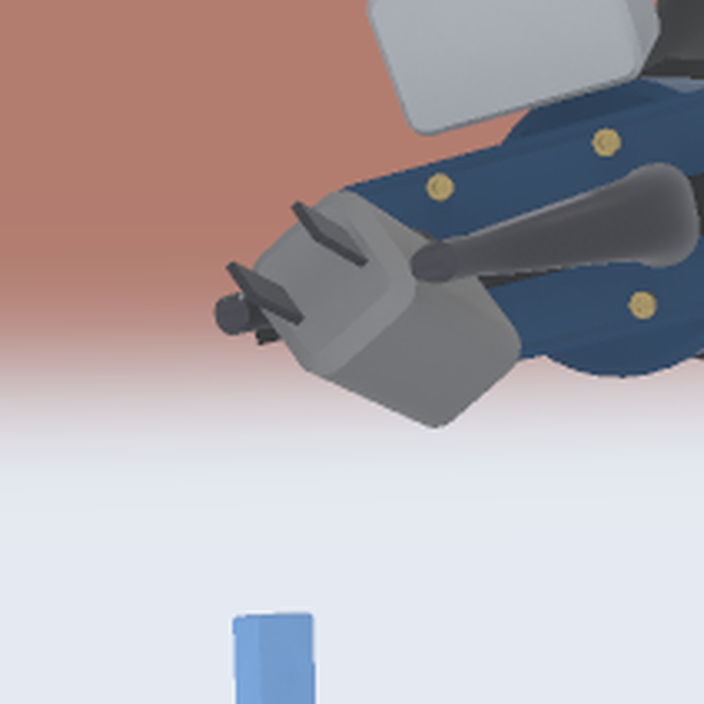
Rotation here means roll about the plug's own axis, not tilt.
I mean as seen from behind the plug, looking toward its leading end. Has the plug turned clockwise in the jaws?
yes
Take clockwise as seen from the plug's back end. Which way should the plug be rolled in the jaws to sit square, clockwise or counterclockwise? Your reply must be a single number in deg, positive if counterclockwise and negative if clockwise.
+28
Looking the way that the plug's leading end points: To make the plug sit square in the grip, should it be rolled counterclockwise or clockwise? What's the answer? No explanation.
counterclockwise
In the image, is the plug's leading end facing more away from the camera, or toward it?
toward
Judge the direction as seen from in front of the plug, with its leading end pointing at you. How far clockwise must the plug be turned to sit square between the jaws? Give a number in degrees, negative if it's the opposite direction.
+28
